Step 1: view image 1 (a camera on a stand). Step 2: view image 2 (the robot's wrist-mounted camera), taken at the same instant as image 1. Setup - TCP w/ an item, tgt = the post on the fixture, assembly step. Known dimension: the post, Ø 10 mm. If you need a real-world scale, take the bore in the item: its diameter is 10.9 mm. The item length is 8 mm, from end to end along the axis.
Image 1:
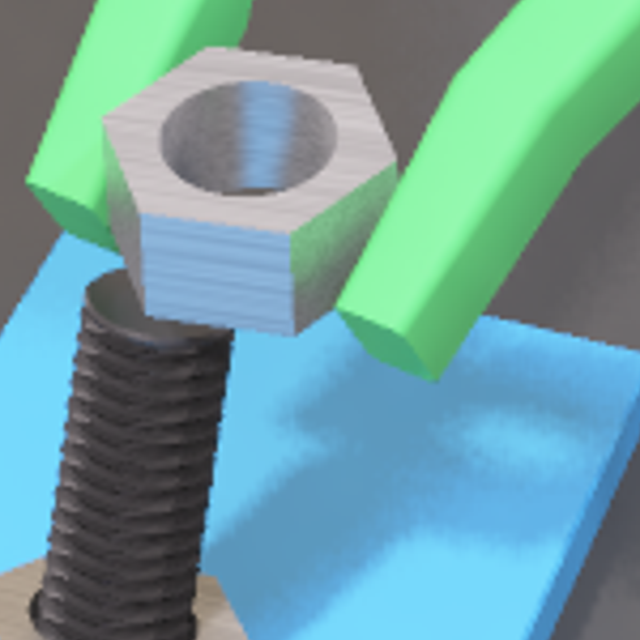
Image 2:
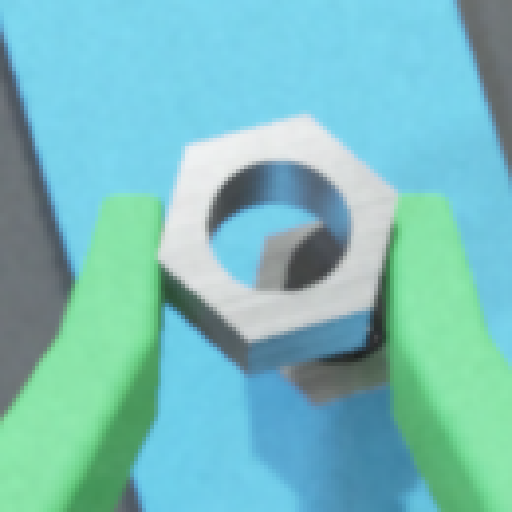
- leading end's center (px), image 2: [275, 269]

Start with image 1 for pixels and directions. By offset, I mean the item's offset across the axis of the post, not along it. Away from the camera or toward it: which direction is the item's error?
Toward the camera.

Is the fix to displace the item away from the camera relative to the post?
Yes
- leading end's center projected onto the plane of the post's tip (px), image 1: [239, 335]
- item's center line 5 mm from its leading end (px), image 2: [277, 244]
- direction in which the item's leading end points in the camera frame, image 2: [-0.03, 0.36, 0.93]
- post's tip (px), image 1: [160, 301]

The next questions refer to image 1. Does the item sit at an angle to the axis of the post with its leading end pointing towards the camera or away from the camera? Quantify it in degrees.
13 degrees away

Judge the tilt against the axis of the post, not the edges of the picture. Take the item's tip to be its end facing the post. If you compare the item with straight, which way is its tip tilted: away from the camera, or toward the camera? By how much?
Away from the camera, 13 degrees

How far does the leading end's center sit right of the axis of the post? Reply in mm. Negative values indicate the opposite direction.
5.1
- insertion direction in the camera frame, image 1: [-0.13, 0.88, 0.46]
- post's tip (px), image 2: [347, 279]
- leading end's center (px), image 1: [253, 245]
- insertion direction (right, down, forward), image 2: [0.00, 0.09, 1.00]
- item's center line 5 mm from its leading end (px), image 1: [250, 182]
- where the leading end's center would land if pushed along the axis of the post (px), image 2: [275, 277]
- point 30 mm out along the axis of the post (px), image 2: [362, 231]

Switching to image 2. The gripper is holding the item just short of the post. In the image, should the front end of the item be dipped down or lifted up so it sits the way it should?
up
